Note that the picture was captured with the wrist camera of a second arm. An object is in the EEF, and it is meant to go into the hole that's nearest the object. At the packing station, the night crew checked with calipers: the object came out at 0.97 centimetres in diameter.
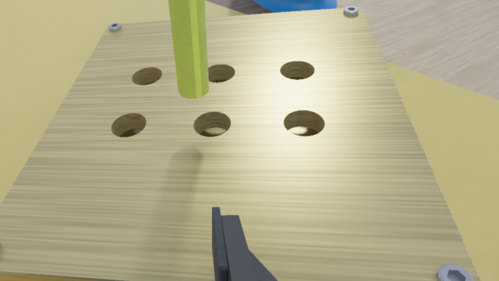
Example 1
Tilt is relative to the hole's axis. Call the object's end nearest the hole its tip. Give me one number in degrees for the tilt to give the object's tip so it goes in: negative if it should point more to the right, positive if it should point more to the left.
-4°
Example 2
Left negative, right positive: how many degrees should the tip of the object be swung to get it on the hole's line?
4°
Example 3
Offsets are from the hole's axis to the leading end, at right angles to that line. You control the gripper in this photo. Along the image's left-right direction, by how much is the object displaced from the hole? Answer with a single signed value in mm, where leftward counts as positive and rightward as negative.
+4.3 mm
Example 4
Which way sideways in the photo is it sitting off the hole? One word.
left
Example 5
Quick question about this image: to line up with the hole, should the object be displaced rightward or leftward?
It should be displaced rightward.
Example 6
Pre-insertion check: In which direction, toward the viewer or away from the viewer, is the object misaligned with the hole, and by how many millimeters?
Away from the viewer, 2.1 mm
